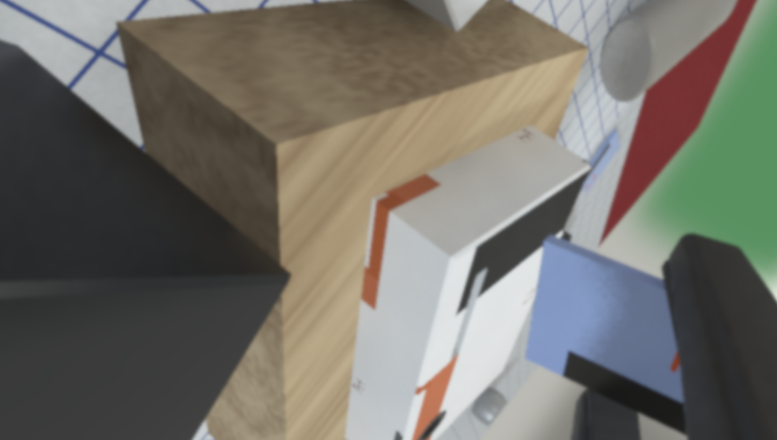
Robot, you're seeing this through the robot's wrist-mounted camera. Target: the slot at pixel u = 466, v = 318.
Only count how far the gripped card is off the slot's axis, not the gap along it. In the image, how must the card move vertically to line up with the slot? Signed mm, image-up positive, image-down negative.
-9.2 mm
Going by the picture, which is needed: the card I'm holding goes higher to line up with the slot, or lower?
lower
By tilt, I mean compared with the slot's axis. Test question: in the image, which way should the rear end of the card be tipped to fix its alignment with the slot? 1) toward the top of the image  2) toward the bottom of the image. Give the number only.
2
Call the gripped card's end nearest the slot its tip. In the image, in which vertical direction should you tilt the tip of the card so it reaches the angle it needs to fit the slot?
Up
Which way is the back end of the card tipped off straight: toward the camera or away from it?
The back end is tipped toward the camera.
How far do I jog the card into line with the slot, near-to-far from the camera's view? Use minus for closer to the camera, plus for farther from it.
+11.3 mm
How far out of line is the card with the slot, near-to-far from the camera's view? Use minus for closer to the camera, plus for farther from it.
-11.3 mm
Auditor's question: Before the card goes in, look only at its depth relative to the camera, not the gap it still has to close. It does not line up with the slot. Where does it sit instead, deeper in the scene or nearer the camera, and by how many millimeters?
Nearer the camera, 11.3 mm
